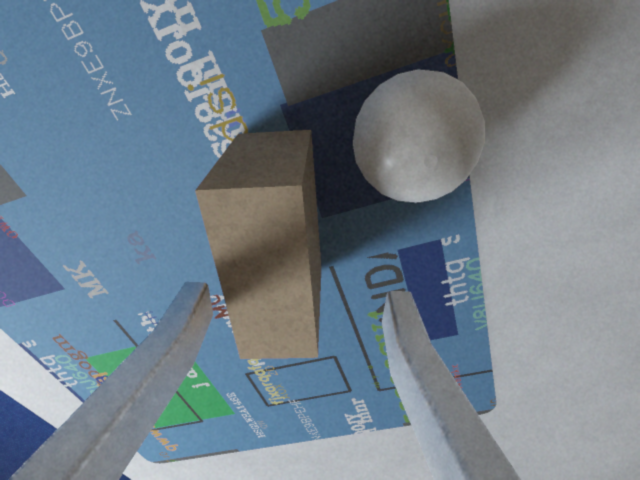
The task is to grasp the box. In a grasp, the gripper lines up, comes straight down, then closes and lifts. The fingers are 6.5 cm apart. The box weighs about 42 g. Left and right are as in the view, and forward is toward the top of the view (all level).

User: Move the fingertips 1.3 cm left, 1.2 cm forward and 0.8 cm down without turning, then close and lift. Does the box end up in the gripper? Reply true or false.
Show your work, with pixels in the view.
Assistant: Open fingertips: (176, 261) and (349, 268)
Their height above the table: 5.6 cm
Way in: clear.
The fingers overlap it by 0.5 cm from their tips.
Width at the pads: 3.4 cm
Once gripped, the pads press on it about 5° from head-on.
Weight: about 42 g
Center of mass: (276, 241), 0.6 cm horizontally from the middle of where it's gripped
The pads can hold that.
Answer: true

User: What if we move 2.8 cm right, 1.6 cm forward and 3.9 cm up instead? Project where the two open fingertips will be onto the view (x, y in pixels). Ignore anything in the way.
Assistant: (264, 357) and (515, 368)

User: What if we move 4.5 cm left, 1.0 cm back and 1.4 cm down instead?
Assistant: (119, 294) and (272, 301)

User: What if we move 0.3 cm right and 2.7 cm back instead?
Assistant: (228, 350) and (385, 357)

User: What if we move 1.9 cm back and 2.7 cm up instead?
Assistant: (197, 397) and (388, 405)

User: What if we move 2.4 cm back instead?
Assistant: (220, 343) and (378, 351)

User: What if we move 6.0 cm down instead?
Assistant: (243, 221) and (370, 227)

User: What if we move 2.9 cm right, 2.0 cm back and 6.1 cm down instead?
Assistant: (301, 253) and (420, 258)

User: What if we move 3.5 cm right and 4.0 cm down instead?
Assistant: (309, 243) and (449, 249)
